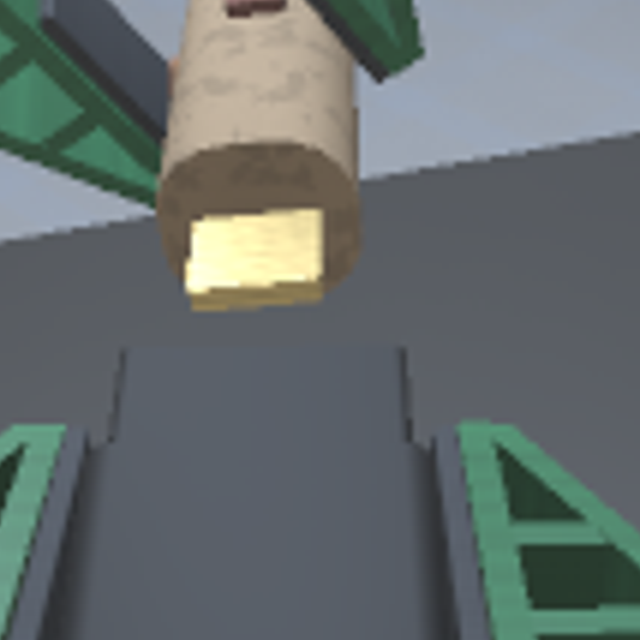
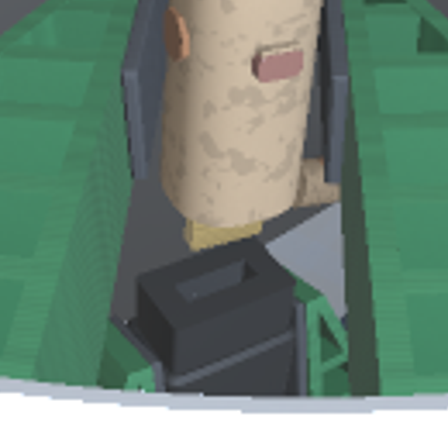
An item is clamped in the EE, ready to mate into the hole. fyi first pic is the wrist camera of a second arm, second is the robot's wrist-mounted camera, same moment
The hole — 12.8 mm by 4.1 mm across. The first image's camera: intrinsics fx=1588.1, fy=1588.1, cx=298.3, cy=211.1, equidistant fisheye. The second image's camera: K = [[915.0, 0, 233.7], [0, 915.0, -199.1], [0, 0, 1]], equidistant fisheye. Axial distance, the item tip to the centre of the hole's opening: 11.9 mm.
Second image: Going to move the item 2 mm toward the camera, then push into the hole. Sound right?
No. That move goes the wrong way. Roll the item 7° counterclockwise, as seen from its back end. Move the item 2 mm away from the camera. Then guide it straight in.

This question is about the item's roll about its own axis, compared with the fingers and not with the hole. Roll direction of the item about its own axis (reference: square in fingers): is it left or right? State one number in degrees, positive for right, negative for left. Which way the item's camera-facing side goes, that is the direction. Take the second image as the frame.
29
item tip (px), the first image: [255, 295]
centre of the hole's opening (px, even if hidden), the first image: [264, 409]
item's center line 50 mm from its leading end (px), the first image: [271, 20]
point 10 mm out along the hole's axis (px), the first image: [267, 328]
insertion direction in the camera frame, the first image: [-0.01, 0.58, -0.81]
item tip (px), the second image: [223, 237]
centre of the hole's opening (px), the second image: [216, 280]
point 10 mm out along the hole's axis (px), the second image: [221, 235]
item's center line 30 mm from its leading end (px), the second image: [238, 66]
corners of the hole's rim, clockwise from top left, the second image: [174, 285], [244, 259], [258, 275], [187, 302]
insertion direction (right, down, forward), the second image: [-0.08, 0.96, 0.28]
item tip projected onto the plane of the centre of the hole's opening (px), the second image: [217, 290]
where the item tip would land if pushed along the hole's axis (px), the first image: [250, 390]

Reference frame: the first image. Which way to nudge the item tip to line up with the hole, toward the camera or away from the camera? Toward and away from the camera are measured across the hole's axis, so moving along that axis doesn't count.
away
